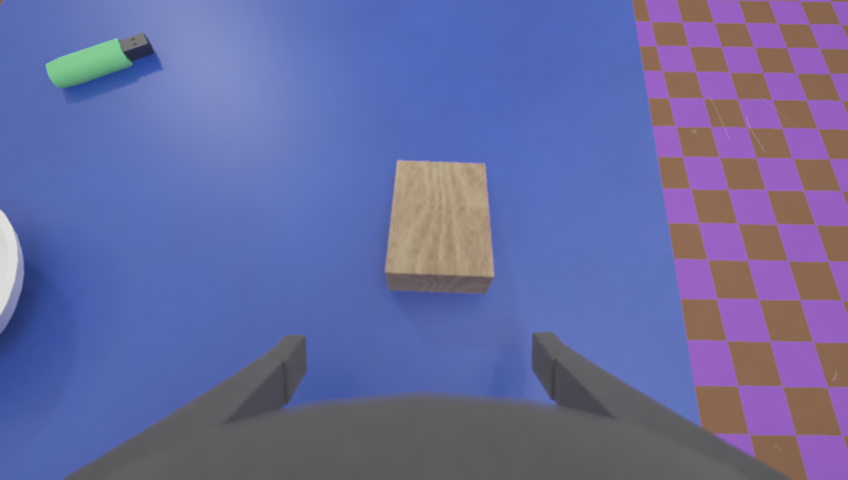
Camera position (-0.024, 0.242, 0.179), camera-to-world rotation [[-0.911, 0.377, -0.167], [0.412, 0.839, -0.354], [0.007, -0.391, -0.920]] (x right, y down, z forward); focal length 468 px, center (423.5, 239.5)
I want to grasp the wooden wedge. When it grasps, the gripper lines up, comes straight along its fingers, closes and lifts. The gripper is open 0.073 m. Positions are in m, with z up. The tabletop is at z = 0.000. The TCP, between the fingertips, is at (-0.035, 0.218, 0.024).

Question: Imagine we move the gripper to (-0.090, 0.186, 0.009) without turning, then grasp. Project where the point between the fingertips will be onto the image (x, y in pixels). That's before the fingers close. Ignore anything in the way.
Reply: (514, 226)

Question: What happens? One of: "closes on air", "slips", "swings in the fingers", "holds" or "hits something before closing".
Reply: hits something before closing

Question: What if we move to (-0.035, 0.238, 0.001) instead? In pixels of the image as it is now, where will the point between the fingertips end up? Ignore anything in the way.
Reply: (443, 416)

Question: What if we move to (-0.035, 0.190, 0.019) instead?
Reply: (387, 282)

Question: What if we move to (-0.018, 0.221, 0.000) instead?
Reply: (381, 389)
